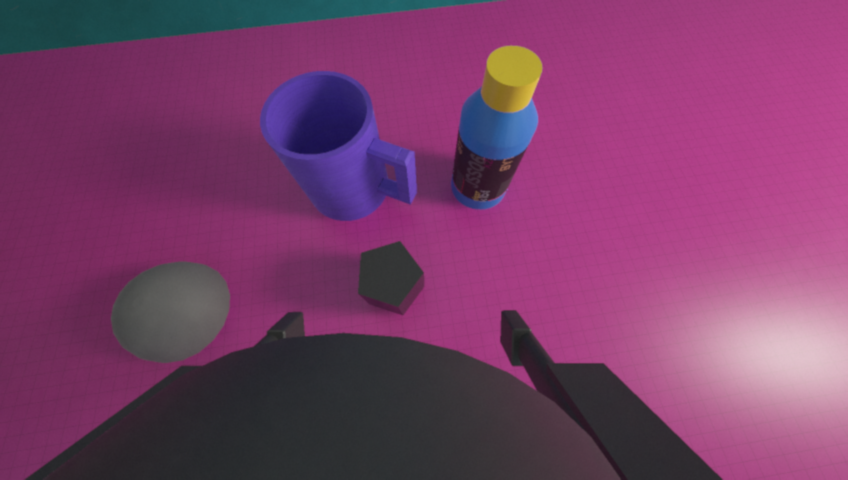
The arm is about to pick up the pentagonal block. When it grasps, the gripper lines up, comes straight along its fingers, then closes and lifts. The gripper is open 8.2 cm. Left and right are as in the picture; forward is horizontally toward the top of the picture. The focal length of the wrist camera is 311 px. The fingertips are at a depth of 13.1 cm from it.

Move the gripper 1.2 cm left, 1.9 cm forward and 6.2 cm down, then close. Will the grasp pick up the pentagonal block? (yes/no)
no

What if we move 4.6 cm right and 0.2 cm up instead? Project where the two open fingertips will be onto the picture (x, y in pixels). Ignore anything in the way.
(414, 327) and (613, 326)

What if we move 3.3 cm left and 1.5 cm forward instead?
(235, 291) and (422, 290)

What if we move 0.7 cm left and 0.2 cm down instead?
(289, 328) and (481, 327)

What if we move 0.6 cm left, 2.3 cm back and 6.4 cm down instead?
(329, 377) and (468, 377)
